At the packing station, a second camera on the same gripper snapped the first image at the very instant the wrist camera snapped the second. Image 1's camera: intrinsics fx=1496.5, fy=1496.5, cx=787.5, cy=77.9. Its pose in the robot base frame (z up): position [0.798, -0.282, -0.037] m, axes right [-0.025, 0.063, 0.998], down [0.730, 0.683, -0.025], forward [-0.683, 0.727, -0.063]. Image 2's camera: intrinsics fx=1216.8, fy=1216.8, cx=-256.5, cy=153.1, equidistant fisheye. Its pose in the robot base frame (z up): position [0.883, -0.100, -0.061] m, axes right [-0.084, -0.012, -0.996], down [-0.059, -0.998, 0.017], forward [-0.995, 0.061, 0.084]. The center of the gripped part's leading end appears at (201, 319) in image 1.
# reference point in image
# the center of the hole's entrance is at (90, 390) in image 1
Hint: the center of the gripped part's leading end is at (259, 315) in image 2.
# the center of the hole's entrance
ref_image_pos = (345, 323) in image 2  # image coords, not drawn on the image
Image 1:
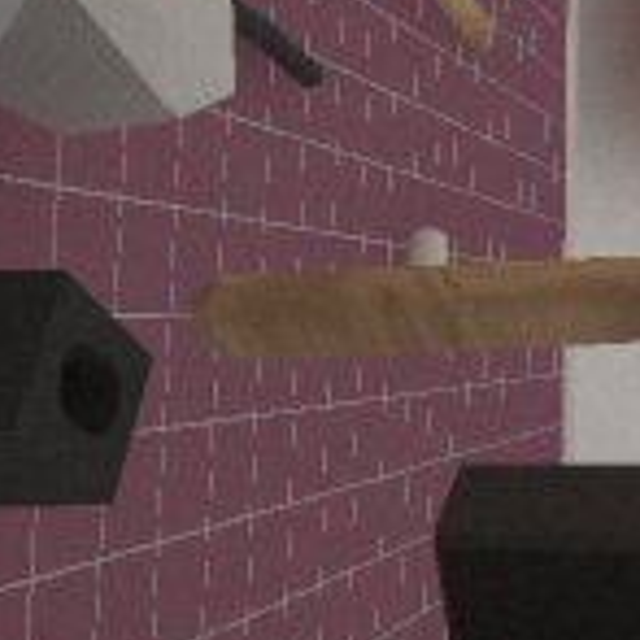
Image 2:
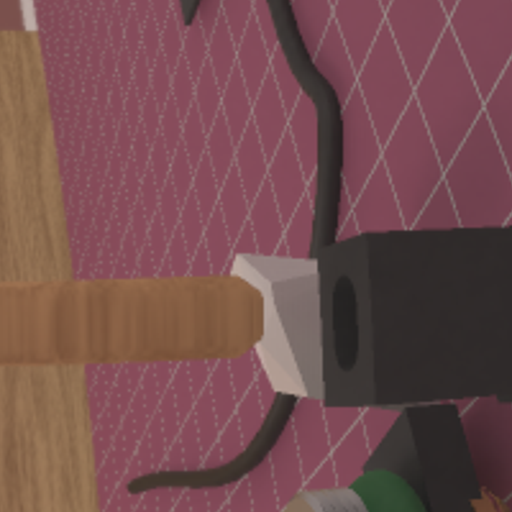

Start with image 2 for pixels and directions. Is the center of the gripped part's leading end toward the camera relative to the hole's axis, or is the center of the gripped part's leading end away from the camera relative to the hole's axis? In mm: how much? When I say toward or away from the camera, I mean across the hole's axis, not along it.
Away, 11.4 mm

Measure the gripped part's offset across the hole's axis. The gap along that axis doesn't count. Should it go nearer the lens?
Yes

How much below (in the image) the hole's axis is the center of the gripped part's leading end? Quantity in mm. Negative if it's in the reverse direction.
-2.1

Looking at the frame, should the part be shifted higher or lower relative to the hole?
Lower

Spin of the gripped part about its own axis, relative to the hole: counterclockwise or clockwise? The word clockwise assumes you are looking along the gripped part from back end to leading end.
Clockwise

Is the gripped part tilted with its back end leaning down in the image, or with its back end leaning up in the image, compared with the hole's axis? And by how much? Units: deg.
0 deg

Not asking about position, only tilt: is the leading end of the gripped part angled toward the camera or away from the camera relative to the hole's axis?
Toward

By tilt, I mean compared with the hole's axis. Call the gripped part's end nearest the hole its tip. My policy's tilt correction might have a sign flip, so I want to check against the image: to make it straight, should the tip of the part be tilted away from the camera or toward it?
The tip should be tilted away from the camera.
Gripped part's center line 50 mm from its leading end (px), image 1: (566, 302)
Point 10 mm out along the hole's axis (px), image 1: (164, 389)
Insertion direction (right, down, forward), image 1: [-1.00, 0.03, 0.06]
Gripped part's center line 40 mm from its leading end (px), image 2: (27, 323)
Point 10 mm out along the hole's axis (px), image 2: (289, 326)
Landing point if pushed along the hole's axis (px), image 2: (318, 312)
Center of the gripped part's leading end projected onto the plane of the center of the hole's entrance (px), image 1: (122, 320)

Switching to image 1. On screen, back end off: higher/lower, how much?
Higher, 2°

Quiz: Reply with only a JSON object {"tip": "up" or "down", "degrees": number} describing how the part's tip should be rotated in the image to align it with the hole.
{"tip": "up", "degrees": 2}

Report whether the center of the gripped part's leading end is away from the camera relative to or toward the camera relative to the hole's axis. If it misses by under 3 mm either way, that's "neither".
Away

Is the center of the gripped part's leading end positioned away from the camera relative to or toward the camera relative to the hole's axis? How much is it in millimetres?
Away, 7.2 mm
